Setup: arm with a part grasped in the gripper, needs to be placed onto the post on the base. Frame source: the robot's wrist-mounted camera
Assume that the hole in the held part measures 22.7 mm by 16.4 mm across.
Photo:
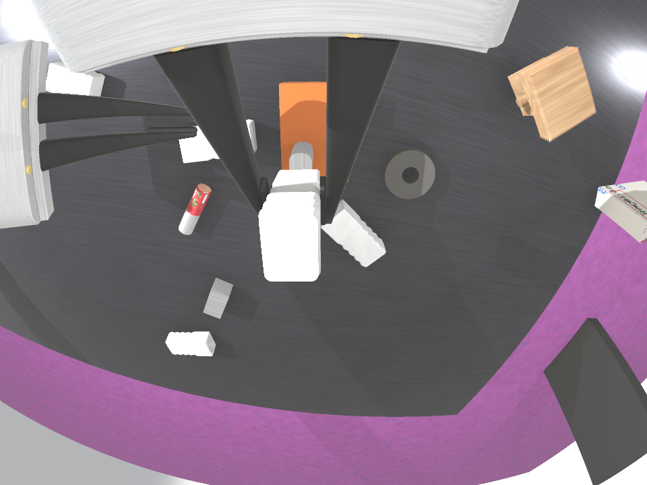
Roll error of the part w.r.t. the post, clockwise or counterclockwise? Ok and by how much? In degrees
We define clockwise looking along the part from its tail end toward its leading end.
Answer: counterclockwise, 1°
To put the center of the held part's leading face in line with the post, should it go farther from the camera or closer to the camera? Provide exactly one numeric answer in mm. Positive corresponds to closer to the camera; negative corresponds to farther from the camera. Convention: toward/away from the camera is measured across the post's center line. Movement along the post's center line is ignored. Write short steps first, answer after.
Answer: Leading end at (299, 195), post at (300, 168)
Gap along the axis ≈ 52.9 mm
Pushed straight on, it lands at (305, 162)
Its miss has a component of 6.3 px closer to the camera
Scale that way ≈ 1.44 px/mm
Offset = 6.3 / 1.44 = 4.4 mm
Final answer: -4.4
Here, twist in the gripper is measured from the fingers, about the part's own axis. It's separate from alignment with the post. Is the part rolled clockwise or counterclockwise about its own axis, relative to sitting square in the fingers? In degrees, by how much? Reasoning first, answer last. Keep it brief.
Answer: Across its leading end, its midline runs from (279, 195) to (319, 195)
Square in the fingers, that would run from (279, 195) to (319, 195)
So it's rolled about 0°
Final answer: 0°
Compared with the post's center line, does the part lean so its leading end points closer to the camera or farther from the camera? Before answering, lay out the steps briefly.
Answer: Leading end at (299, 195)
50 mm back along its center line: (291, 238)
If it were straight, that would be at (291, 251)
The difference has a component of 11.9 px closer to the camera
At about 2.35 px/mm, that's 11.9 / 2.35 = 5.1 mm
Its tail end leans asin(5.1 / 50) = 6° that way, so its leading end points farther from the camera
Final answer: farther
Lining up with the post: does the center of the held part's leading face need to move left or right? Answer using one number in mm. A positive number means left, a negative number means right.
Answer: +2.4
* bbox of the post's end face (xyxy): [288, 153, 311, 183]
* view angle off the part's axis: 18°
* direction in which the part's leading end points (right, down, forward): [-0.01, -0.44, 0.90]
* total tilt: 6°
